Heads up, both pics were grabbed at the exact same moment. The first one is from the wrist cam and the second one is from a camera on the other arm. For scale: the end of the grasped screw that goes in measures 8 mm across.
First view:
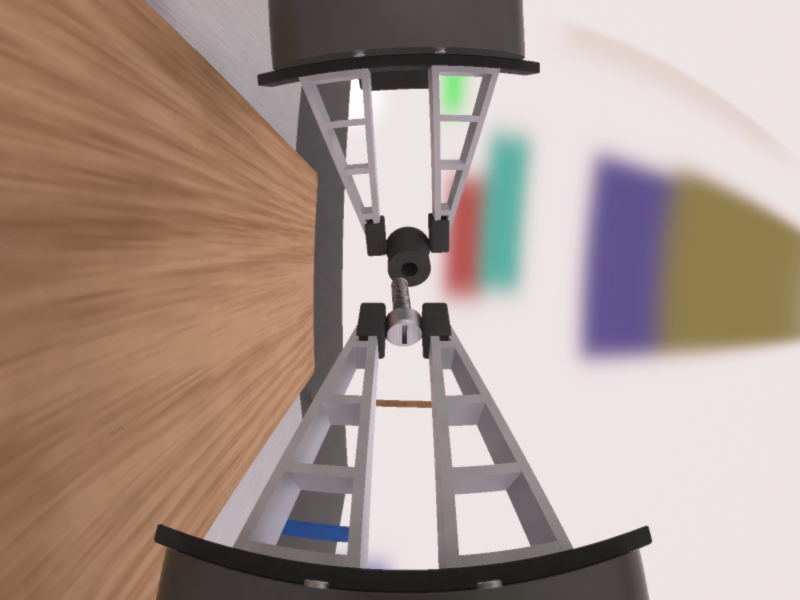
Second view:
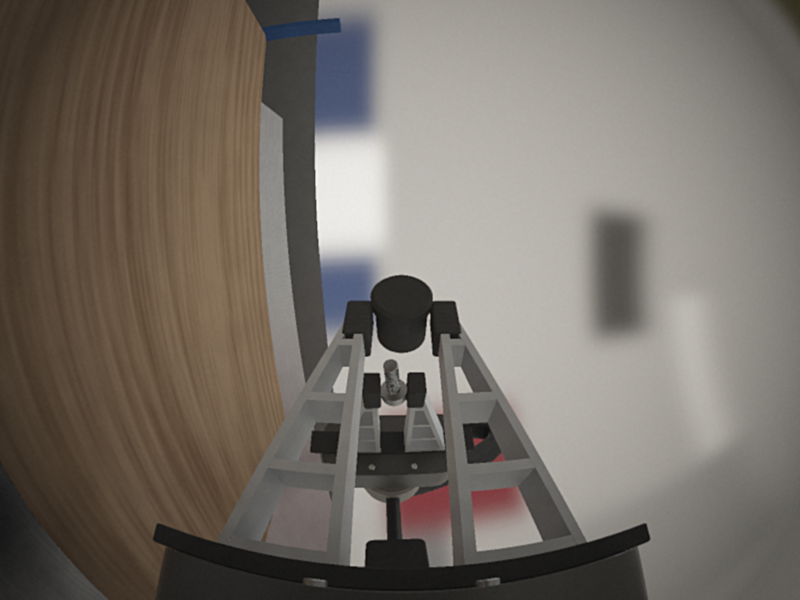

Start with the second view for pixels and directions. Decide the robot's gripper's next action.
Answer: Tilt the grasped screw's back end 2.6 deg left, pivoting on its tip. Shift the grasped screw 5.4 mm right and 5.0 mm farther from the camera. Then guide it straight in.
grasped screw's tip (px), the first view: [399, 284]
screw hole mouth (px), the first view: [409, 269]
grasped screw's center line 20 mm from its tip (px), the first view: [402, 312]
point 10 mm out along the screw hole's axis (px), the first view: [410, 280]
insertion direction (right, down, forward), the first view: [-0.02, -0.64, 0.77]
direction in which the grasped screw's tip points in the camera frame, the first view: [-0.07, -0.64, 0.76]
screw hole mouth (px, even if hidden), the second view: [401, 333]
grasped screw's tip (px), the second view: [390, 364]
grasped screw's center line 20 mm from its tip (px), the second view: [392, 384]
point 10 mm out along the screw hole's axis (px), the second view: [401, 346]
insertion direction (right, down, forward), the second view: [0.01, -0.69, -0.72]
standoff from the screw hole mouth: 19.2 mm
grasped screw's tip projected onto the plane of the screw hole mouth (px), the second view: [389, 341]
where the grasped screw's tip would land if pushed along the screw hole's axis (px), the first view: [398, 261]
